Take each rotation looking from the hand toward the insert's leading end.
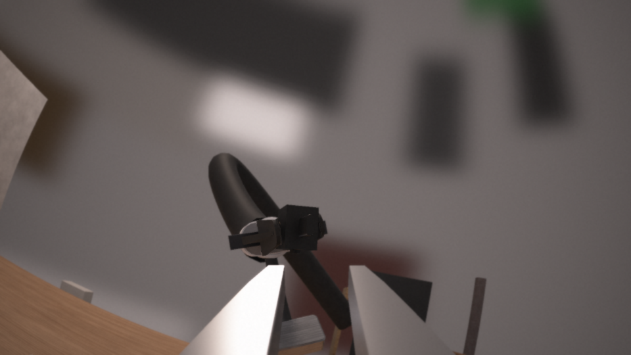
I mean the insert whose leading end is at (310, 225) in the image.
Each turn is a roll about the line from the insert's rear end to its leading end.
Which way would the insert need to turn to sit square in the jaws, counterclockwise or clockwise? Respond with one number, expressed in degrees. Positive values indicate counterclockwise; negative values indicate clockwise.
-13
